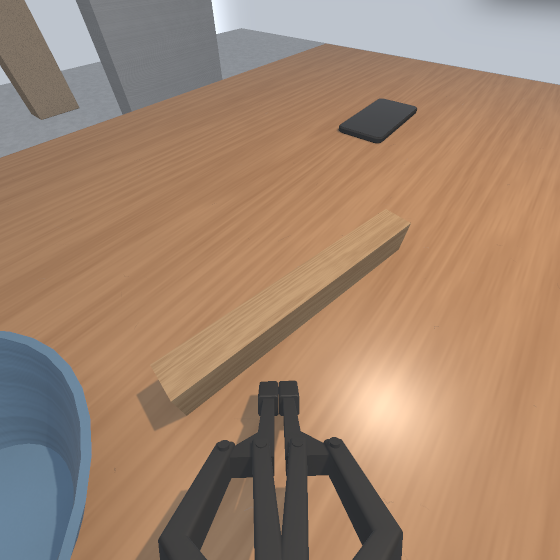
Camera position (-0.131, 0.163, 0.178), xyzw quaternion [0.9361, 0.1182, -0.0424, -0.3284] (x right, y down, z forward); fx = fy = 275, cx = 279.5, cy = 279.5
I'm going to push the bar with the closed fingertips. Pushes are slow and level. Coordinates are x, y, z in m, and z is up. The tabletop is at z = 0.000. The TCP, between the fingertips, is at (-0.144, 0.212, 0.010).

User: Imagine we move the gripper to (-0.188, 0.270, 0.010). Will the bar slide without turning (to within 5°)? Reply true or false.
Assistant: false
